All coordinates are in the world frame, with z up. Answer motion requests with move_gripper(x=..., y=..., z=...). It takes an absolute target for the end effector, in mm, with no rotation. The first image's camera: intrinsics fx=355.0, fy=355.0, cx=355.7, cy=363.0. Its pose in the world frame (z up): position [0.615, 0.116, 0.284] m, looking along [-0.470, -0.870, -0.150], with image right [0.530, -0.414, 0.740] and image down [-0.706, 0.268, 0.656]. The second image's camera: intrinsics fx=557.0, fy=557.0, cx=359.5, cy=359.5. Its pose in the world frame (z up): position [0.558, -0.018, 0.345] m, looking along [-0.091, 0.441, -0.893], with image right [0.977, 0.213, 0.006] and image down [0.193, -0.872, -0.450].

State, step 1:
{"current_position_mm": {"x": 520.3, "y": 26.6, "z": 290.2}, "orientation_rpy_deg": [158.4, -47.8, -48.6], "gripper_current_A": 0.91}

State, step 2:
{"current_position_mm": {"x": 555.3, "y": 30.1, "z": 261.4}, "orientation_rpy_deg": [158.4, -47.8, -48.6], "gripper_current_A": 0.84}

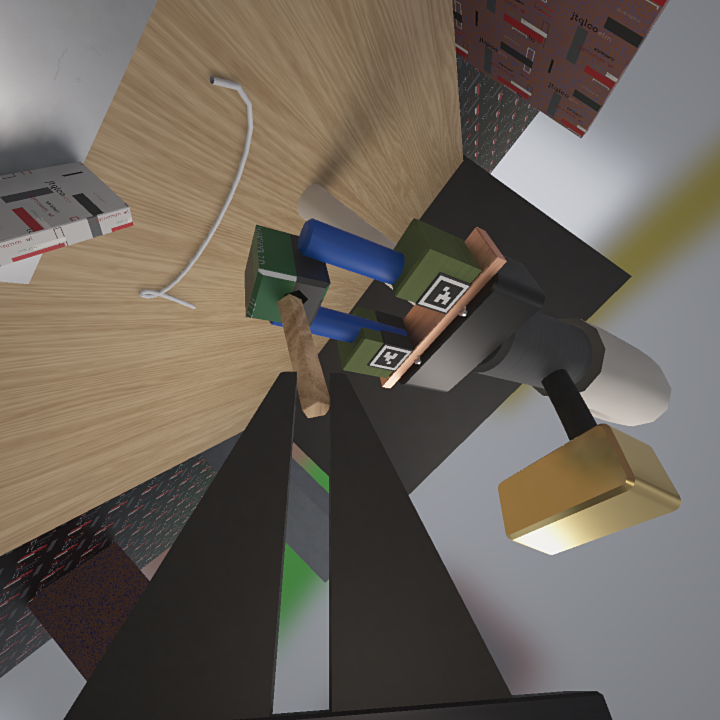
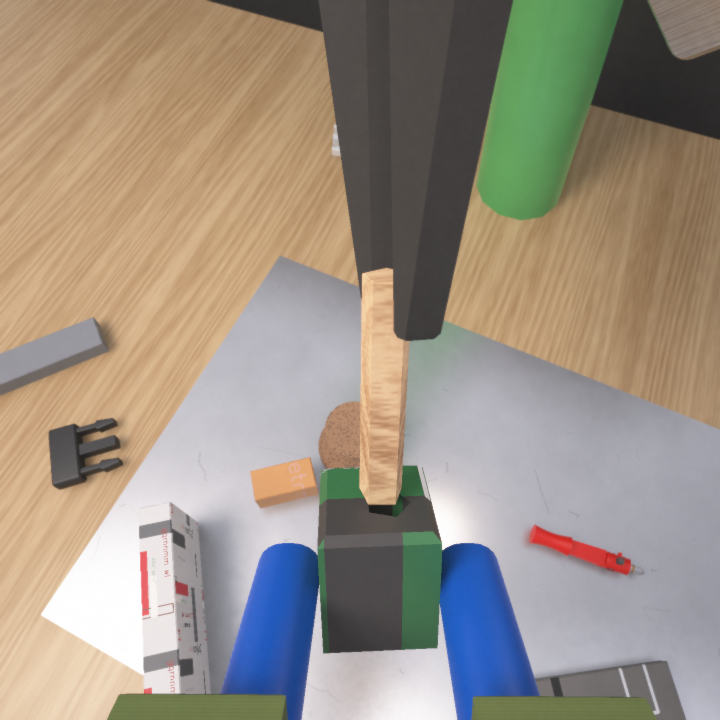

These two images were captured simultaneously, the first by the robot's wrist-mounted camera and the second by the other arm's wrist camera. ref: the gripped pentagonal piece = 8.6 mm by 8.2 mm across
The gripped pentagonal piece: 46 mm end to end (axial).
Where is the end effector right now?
{"x": 555.3, "y": 30.1, "z": 261.4}
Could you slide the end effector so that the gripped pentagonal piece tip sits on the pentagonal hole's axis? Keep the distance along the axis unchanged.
move_gripper(x=556.8, y=29.0, z=262.7)
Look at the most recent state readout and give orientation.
[158.4, -47.8, -48.6]
